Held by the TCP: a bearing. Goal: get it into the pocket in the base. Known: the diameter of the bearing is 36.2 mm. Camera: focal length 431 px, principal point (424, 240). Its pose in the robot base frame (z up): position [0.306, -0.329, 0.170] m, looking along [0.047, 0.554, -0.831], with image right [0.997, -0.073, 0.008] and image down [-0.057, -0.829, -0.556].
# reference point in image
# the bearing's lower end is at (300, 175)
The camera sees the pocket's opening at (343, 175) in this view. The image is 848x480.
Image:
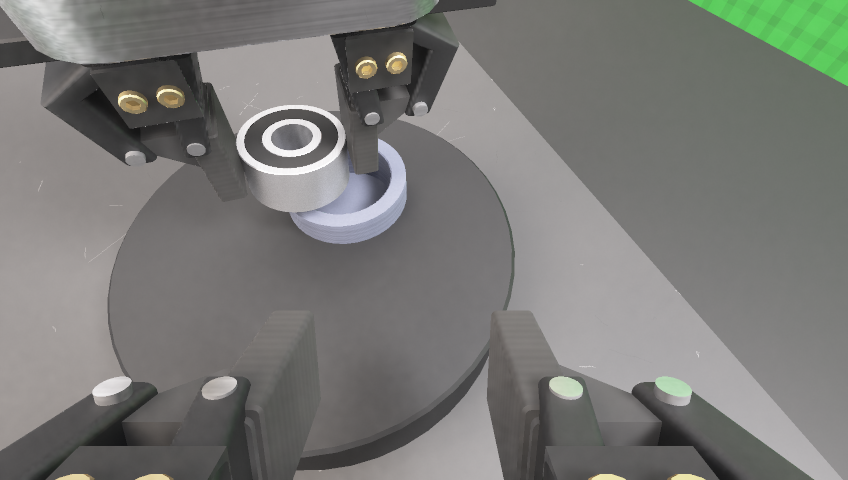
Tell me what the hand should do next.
Tilt the bearing's upper end 5° left and 2° toward the camera, pivoting on its bottom. Shift the bearing 15.6 mm right. Then slide it straight in.

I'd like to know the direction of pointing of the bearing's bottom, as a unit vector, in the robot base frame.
[-0.07, -0.06, -1.00]

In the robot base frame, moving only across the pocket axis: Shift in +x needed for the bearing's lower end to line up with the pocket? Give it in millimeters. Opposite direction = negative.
15.2

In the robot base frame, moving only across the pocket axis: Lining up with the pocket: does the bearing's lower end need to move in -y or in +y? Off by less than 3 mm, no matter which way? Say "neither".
+y

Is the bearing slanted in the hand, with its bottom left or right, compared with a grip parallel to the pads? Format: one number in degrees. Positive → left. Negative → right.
3

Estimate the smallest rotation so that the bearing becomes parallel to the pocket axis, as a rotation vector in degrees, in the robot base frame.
[3, -4, 0]
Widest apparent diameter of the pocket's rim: 95 px
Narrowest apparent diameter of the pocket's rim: 70 px
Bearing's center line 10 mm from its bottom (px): (295, 154)
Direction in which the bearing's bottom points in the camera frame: [-0.08, 0.61, 0.79]
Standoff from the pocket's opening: 5.5 mm
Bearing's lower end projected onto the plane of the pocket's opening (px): (303, 185)
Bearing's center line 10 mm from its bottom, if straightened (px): (293, 156)
